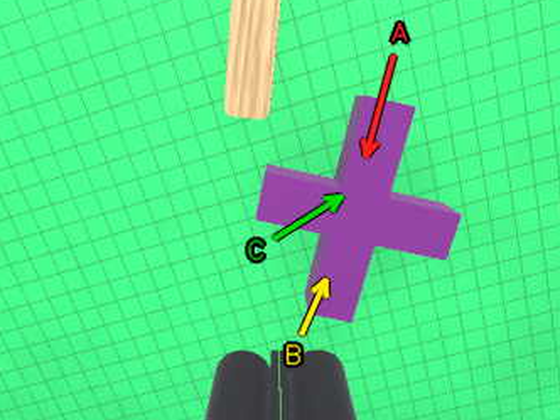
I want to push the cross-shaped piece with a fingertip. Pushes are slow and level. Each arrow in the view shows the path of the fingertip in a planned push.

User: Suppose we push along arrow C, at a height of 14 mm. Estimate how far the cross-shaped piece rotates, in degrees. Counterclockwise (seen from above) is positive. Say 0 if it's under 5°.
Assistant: -18

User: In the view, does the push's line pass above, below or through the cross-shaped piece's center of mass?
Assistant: Above it

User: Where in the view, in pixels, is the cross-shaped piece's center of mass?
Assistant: (353, 210)

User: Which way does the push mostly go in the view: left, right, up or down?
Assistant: right
